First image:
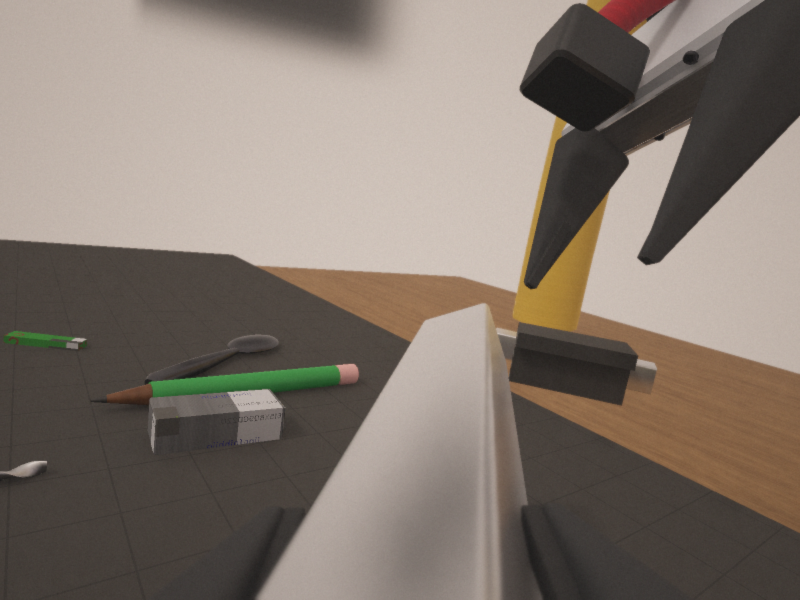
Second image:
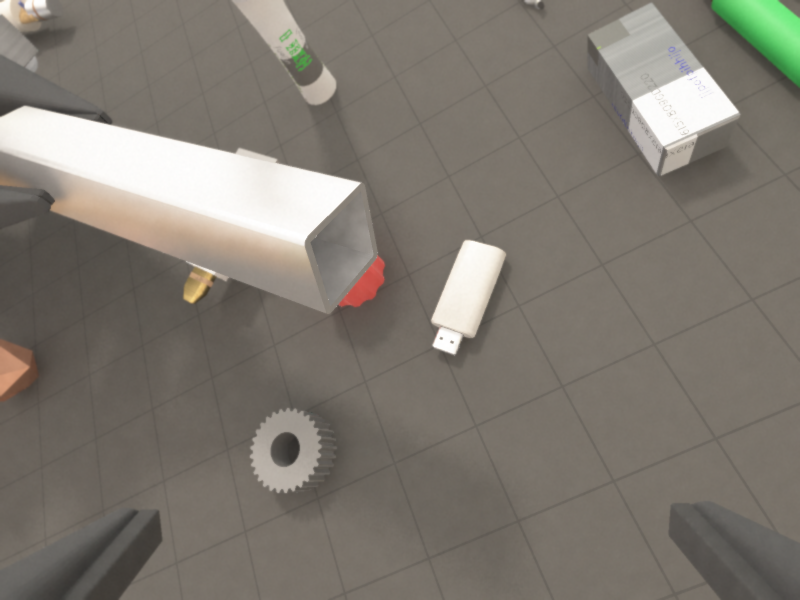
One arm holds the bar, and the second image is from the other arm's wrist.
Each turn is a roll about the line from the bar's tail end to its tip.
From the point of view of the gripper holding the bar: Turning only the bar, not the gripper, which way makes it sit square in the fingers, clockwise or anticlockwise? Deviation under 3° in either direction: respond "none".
Clockwise

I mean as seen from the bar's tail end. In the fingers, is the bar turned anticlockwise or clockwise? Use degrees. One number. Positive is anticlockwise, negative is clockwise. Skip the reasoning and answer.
17
